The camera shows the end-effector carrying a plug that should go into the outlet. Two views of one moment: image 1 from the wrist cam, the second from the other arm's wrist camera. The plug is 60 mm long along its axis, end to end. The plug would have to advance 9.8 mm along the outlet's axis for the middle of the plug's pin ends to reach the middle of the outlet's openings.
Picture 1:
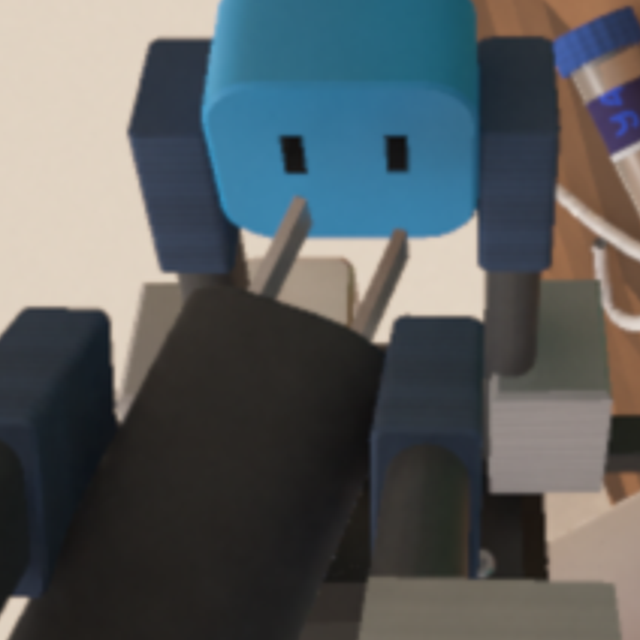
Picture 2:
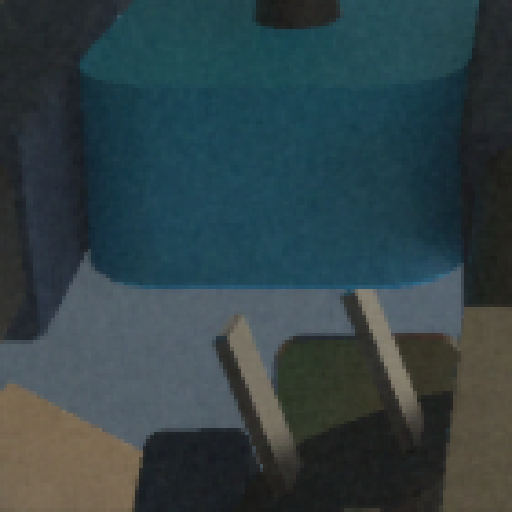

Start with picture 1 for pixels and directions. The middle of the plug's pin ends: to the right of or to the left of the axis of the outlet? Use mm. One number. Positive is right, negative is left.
1.5

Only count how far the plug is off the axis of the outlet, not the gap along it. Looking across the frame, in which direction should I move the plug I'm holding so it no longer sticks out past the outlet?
To the left.

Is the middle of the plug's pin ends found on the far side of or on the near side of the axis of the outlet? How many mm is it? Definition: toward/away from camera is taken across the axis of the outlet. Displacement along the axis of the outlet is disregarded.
Far side, 0.7 mm

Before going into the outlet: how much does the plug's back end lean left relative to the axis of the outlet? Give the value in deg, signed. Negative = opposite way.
19.9

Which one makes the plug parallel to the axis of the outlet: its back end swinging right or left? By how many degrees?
Right, 19.9°

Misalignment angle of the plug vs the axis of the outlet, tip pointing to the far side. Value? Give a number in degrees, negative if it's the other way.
-9.5

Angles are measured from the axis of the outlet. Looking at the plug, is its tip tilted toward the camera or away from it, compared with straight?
toward

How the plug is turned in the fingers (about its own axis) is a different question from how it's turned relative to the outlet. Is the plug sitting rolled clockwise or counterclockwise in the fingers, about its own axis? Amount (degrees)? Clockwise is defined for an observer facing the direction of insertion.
Counterclockwise, 1.1°
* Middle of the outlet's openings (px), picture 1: (345, 154)
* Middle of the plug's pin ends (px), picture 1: (354, 223)
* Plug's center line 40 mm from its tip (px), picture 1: (205, 538)
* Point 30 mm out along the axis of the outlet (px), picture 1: (332, 369)
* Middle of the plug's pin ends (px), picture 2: (289, 302)
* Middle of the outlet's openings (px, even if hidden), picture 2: (303, 199)
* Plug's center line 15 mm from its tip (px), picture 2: (346, 448)
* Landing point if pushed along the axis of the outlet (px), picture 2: (286, 203)
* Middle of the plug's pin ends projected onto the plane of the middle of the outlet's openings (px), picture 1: (357, 159)
